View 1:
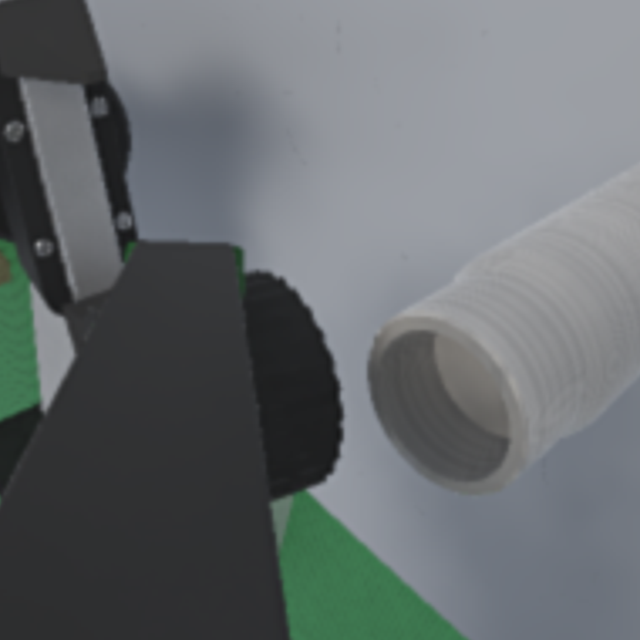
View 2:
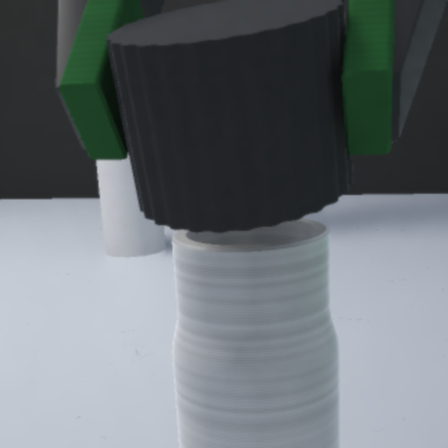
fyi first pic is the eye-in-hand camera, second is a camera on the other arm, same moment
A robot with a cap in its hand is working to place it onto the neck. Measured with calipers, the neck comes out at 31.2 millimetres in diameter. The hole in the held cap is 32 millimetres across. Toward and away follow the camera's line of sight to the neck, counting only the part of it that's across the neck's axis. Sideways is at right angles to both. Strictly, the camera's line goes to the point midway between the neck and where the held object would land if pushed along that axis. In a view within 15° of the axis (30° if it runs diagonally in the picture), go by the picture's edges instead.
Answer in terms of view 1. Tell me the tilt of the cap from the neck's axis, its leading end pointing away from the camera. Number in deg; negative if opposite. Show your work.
Leading end at (280, 379)
10 mm back along its center line: (224, 396)
If it were straight, that would be at (231, 406)
The difference has a component of 2.6 px further from the camera
At about 3.17 px/mm, that's 2.6 / 3.17 = 0.8 mm
Its tail end leans asin(0.8 / 10) = 5° that way, so its leading end points nearer to the camera
So: -5

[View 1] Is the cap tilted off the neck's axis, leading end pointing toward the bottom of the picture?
yes

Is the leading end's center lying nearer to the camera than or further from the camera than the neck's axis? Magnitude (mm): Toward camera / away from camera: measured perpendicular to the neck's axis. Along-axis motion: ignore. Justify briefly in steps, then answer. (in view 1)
View 1: leading end at (280, 379), neck at (440, 408)
View 2: leading end at (244, 188), neck at (249, 230)
Let g be the gap along the axis, d the offset away from view 1's camera, and s the offset downward in view 1
s ≈ -16.8 mm
In view 1 it looks 18.0 mm out along the axis: 0.75 g + 0.66 d + 0.06 s = 18.0
In view 2 it looks 7.0 mm out along the axis: 0.98 g - 0.14 d + 0.14 s = 7.0
Solving: g = 11.7 mm, d = 15.4 mm
So: further, 15.4 mm
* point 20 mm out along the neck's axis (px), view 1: (348, 472)
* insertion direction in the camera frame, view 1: [0.77, -0.33, 0.55]
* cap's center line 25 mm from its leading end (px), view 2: (224, 30)
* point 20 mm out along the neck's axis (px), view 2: (245, 127)
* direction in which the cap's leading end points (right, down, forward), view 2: [0.15, 0.86, 0.49]
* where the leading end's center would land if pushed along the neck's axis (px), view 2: (248, 258)
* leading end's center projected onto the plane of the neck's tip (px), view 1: (332, 351)
